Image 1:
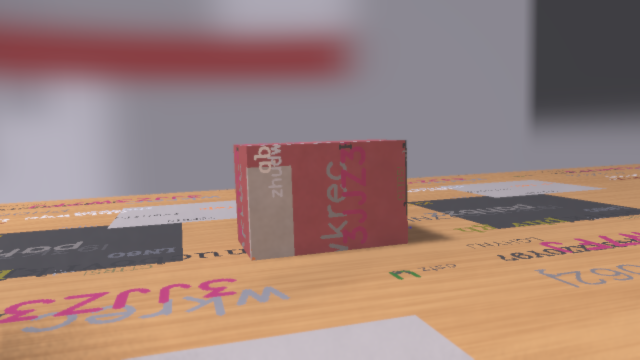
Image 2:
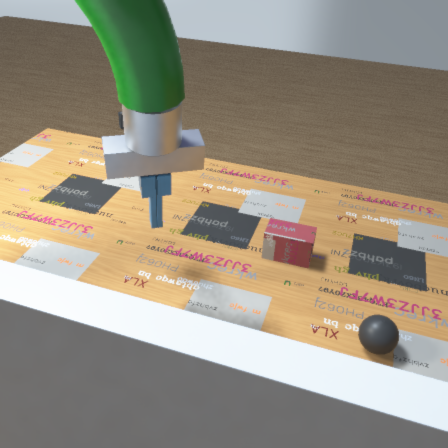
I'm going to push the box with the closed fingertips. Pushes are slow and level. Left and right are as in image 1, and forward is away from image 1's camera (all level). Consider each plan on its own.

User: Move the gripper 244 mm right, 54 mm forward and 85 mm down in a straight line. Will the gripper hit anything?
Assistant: No

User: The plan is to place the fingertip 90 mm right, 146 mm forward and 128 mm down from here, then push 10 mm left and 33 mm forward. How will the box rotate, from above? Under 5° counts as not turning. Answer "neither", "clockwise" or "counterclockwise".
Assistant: clockwise

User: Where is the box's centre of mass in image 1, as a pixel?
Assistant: (318, 192)

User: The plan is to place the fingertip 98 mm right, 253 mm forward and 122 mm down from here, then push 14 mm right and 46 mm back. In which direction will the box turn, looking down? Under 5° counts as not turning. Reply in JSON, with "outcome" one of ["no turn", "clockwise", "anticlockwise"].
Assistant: {"outcome": "no turn"}

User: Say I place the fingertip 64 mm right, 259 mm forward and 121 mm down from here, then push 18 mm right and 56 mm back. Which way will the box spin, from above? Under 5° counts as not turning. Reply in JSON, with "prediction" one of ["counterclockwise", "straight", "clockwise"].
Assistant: {"prediction": "counterclockwise"}

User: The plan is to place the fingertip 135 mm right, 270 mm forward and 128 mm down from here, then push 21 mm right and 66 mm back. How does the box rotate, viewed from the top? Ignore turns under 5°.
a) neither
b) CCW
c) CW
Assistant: c

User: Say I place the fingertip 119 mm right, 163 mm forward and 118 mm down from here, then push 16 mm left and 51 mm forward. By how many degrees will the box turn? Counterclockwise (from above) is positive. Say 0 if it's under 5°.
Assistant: -38

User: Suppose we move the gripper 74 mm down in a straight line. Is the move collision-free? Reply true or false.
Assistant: true

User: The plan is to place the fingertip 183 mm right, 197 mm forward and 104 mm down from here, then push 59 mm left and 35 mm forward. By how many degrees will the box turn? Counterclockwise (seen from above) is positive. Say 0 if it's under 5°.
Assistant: 33

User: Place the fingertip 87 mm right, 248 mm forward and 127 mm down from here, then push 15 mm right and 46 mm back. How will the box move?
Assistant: It slides, and turns counterclockwise by about 35° (seen from above).

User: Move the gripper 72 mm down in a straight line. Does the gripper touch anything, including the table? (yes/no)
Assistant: no
